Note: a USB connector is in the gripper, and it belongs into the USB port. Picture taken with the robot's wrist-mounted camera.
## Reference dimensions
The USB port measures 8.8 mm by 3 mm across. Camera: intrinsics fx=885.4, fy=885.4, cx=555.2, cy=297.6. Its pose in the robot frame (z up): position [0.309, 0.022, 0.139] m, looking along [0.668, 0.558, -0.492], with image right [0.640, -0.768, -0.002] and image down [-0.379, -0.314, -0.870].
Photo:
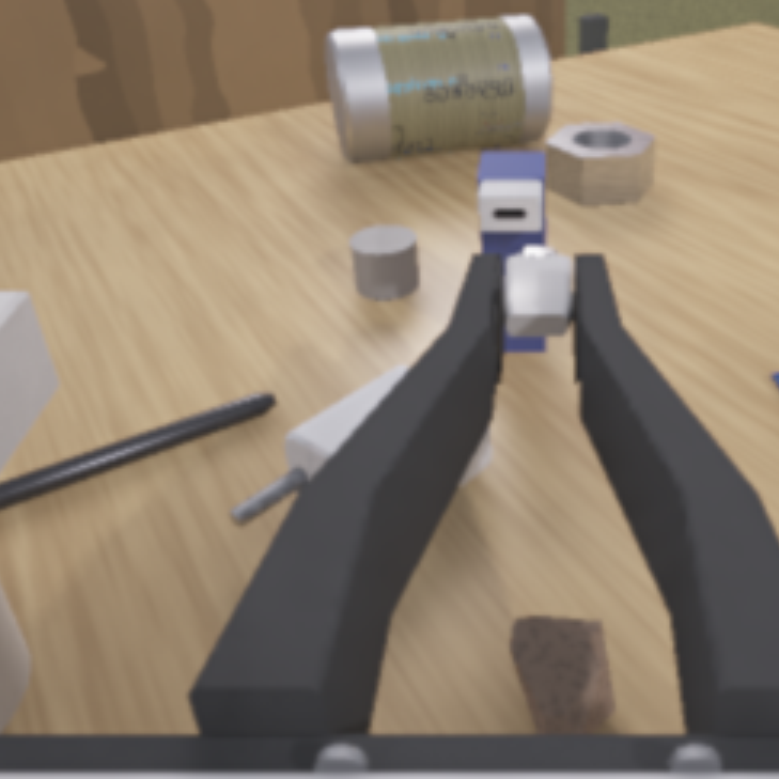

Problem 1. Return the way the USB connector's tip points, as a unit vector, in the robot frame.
[0.77, 0.64, 0.00]
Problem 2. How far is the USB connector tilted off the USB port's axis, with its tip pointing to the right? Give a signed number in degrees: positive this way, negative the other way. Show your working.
Tip at (540, 253)
30 mm back along its center line: (537, 320)
If it were straight, that would be at (537, 320)
The difference has a component of 0.0 px to the right
At about 5.02 px/mm, that's 0.0 / 5.02 = 0.0 mm
Its rear end leans asin(0.0 / 30) = 0° that way
=> 0
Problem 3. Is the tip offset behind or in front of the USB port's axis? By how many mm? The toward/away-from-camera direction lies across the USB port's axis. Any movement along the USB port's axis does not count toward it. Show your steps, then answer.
Tip at (540, 253), USB port at (509, 213)
Gap along the axis ≈ 23.2 mm
Pushed straight in, it lands at (541, 211)
Its miss has a component of 4.6 px toward the viewer
Scale that way ≈ 3.64 px/mm
Offset = 4.6 / 3.64 = 1.3 mm
=> 1.3 mm in front
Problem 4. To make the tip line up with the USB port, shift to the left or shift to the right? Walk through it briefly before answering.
Tip at (540, 253), USB port at (509, 213)
Gap along the axis ≈ 23.2 mm
Pushed straight in, it lands at (541, 211)
Its miss has a component of 31.5 px to the right
Scale that way ≈ 3.98 px/mm
Offset = 31.5 / 3.98 = 7.9 mm
=> Left
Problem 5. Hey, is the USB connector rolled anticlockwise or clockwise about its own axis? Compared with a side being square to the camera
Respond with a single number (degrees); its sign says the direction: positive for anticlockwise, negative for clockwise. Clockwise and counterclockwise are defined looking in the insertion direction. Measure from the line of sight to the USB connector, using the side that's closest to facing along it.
2
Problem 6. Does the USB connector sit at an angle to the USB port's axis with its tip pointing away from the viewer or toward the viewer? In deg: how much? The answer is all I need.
0 deg
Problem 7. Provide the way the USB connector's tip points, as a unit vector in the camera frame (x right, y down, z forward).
[0.00, -0.49, 0.87]
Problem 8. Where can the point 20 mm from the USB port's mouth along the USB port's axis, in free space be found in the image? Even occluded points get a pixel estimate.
(505, 249)
